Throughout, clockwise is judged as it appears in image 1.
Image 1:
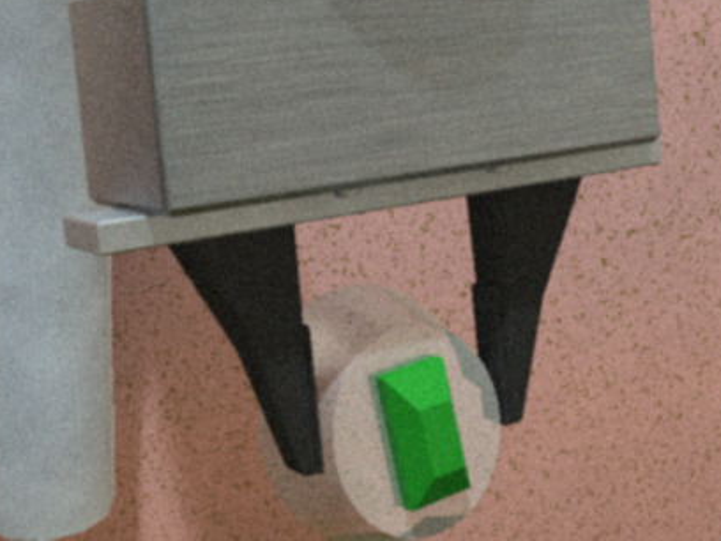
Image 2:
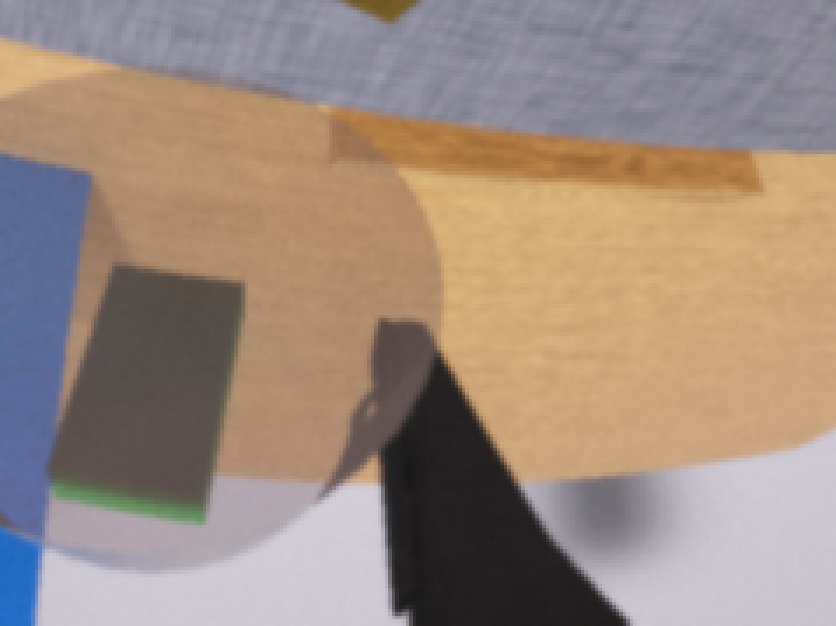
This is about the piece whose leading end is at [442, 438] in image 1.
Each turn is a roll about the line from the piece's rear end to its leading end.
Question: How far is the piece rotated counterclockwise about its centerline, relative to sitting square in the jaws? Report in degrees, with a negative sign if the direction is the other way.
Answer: 7
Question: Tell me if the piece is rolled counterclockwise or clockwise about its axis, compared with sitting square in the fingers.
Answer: counterclockwise
